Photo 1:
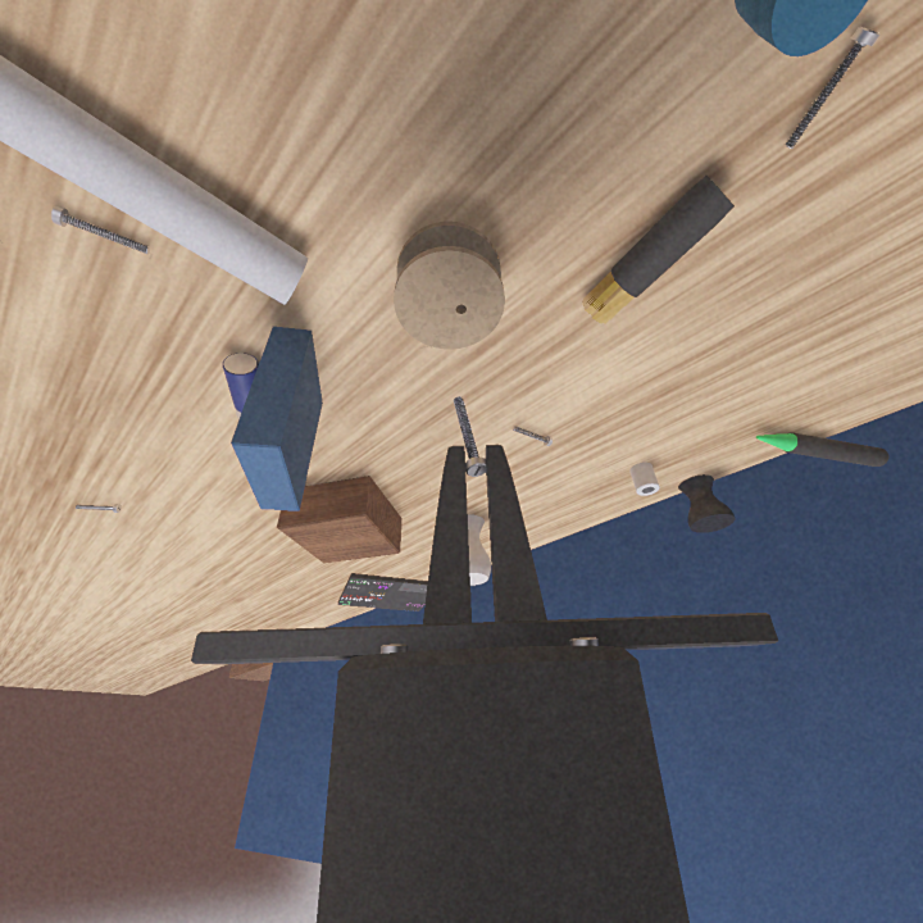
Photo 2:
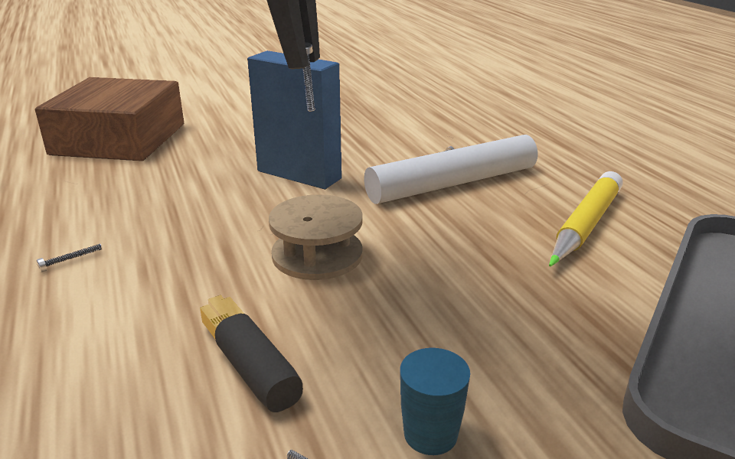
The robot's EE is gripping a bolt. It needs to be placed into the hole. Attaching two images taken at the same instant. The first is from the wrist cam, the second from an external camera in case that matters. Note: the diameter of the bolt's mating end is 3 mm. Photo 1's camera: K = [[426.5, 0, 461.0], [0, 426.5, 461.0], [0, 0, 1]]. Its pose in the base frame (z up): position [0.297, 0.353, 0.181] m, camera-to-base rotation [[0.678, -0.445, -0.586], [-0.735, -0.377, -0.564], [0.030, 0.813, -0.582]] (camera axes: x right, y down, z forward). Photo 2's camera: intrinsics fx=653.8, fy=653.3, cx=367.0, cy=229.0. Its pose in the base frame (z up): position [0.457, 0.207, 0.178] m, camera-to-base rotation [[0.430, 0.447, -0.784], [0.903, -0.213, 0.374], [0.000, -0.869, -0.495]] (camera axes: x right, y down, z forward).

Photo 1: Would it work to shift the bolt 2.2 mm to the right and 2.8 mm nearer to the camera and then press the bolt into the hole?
No. That move goes the wrong way. Tilt the bolt's tail end 9° to the left, pivoting on its tip. Shift the bolt 2.2 mm to the right and 2.8 mm further from the camera. Then push it straight in.
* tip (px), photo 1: (458, 399)
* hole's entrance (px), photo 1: (461, 309)
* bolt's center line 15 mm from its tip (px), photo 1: (468, 438)
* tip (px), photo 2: (311, 109)
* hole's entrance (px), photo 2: (307, 219)
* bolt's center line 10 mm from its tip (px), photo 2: (308, 85)
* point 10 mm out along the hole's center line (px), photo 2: (306, 197)
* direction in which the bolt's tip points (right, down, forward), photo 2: [0.04, 0.78, 0.63]
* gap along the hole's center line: 47.0 mm
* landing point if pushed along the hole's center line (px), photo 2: (315, 217)
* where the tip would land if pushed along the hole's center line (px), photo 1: (454, 302)
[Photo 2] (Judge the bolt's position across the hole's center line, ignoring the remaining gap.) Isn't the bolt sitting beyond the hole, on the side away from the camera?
Yes
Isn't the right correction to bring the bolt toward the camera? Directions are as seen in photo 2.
Yes
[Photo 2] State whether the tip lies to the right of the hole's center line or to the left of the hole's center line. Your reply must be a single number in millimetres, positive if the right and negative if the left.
+3.5
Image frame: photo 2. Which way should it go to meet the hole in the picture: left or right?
Left
